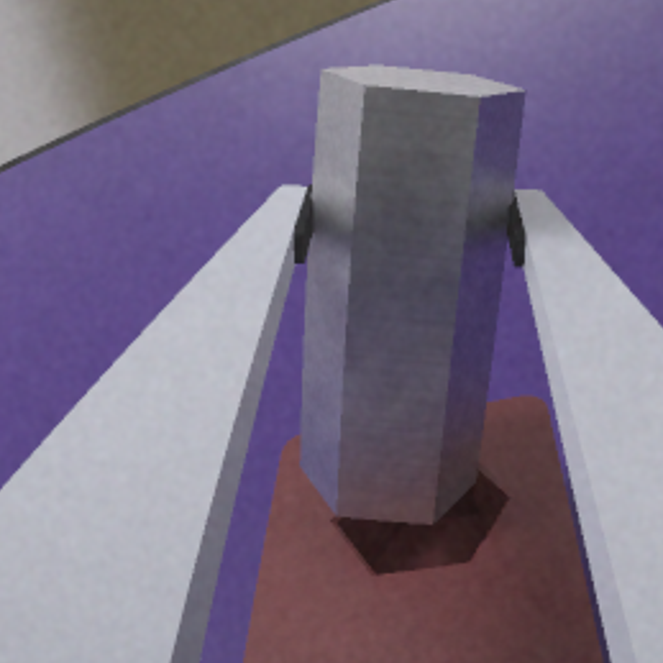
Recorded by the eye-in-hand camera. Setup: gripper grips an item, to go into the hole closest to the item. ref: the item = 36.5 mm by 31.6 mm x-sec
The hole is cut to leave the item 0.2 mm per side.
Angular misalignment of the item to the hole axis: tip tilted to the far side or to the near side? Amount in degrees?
5° to the near side

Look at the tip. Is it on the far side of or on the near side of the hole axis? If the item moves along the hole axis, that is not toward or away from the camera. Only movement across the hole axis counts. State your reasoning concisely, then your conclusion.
Tip at (388, 475), hole at (420, 508)
Gap along the axis ≈ 7.7 mm
Pushed straight in, it lands at (397, 500)
Its miss has a component of 15.3 px to the far side
Scale that way ≈ 3.25 px/mm
Offset = 15.3 / 3.25 = 4.7 mm
Final answer: Far side

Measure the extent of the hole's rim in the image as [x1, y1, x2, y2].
[339, 452, 503, 570]

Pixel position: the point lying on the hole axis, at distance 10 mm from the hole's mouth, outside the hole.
(409, 475)
